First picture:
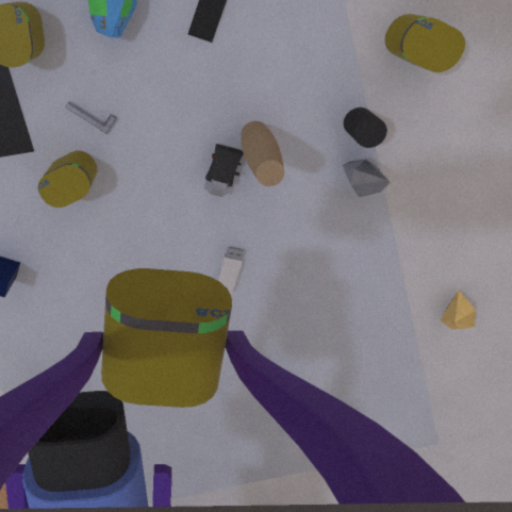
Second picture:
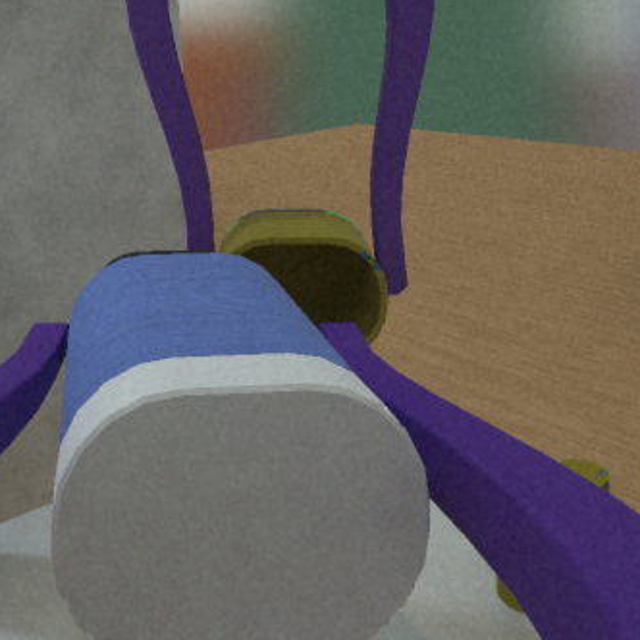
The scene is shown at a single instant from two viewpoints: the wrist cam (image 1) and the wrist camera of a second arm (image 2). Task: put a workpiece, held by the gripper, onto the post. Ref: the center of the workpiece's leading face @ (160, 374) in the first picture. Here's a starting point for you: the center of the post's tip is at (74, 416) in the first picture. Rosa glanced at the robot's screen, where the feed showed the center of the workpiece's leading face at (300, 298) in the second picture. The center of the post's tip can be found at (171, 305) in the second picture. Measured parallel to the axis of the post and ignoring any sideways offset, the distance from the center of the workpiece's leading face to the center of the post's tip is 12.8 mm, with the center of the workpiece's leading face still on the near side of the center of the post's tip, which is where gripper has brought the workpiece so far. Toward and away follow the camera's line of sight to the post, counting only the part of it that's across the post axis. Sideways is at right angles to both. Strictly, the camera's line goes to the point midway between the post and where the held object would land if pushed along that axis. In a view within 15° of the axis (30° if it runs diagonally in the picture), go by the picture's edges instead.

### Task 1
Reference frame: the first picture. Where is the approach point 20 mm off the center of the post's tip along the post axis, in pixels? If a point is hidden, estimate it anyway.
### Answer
(65, 371)
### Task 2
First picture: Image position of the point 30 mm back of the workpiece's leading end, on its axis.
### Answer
(168, 302)
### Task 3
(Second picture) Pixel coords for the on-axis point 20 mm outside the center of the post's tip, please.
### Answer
(163, 282)
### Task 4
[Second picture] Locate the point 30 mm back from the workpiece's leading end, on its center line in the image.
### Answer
(294, 265)
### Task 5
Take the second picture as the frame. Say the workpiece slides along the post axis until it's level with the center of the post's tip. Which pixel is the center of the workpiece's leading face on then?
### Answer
(313, 313)
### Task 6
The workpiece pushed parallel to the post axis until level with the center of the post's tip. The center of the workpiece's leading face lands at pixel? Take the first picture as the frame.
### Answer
(163, 403)
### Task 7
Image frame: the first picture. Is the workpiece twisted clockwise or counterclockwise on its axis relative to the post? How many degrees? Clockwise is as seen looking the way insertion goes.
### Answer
Clockwise, 1°
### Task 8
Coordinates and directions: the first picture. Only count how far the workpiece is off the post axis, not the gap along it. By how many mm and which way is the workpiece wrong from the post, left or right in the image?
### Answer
32 mm right
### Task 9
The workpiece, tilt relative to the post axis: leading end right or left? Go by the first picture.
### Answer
Left
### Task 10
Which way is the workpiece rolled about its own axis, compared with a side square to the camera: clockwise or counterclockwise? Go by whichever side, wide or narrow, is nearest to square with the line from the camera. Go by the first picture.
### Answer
Counterclockwise
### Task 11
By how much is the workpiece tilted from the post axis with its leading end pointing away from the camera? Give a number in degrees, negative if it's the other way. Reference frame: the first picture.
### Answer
3
